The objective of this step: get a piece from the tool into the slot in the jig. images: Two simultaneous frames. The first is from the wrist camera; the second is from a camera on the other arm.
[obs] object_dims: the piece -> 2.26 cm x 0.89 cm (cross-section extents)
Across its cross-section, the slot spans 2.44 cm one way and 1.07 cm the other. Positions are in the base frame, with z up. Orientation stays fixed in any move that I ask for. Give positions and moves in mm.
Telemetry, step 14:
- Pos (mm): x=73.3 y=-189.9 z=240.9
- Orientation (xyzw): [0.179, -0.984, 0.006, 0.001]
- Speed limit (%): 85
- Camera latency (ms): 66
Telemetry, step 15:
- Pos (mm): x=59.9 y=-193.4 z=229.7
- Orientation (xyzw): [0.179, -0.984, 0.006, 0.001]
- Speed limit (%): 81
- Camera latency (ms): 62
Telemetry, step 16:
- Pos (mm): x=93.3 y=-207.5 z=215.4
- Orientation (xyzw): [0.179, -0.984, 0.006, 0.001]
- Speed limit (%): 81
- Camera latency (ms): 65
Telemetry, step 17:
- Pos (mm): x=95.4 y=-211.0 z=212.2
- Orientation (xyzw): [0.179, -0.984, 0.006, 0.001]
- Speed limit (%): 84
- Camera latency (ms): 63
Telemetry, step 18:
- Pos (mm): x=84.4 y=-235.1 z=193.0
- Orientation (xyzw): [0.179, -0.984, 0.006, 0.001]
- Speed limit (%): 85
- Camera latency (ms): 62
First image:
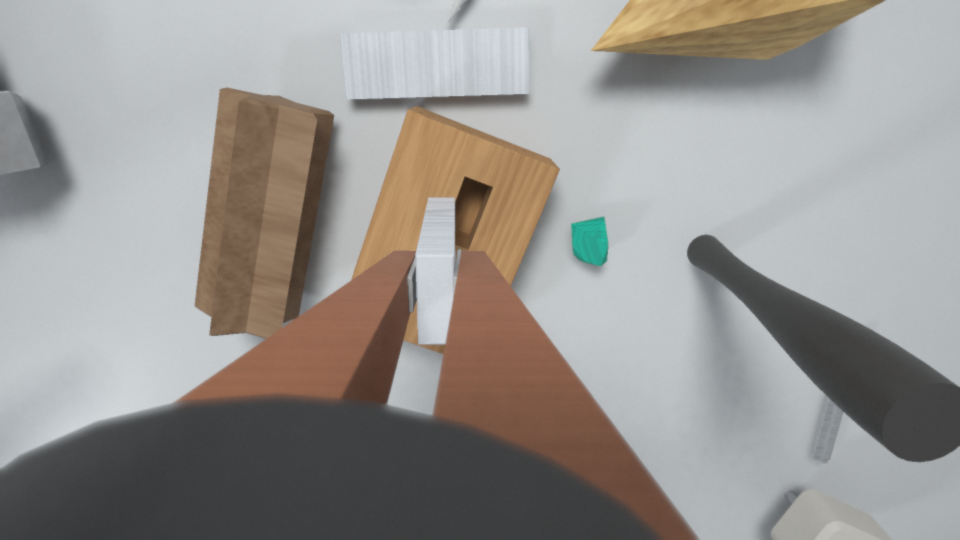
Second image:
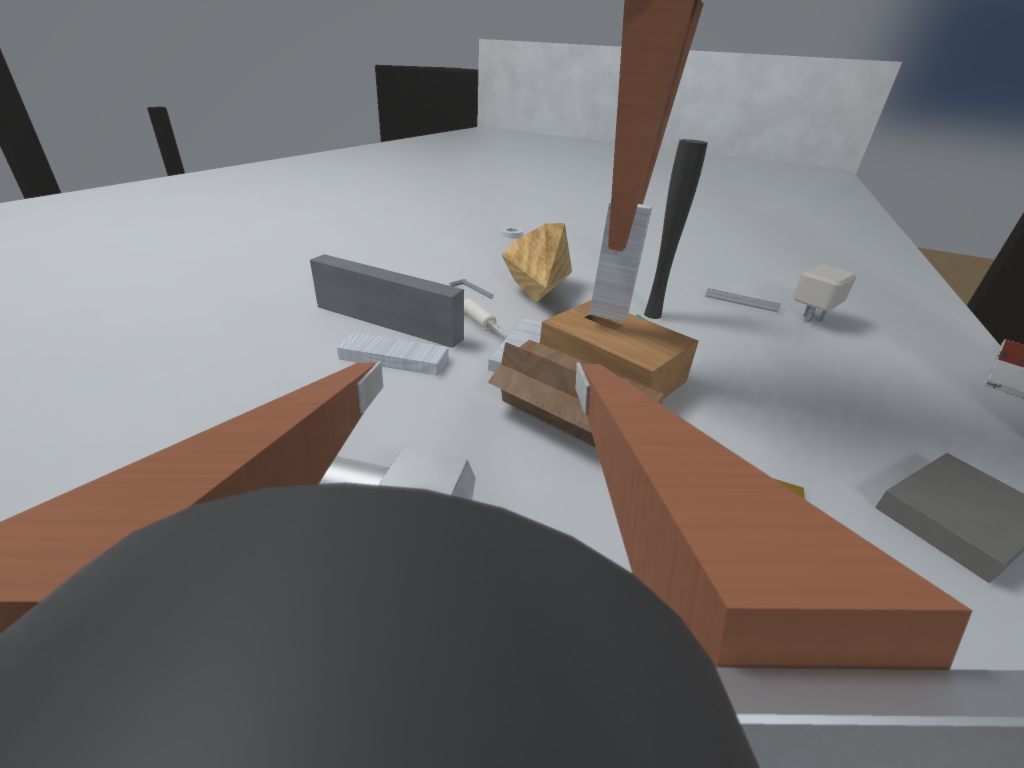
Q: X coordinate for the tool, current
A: 84.4
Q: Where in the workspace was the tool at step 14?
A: x=73.3 y=-189.9 z=240.9
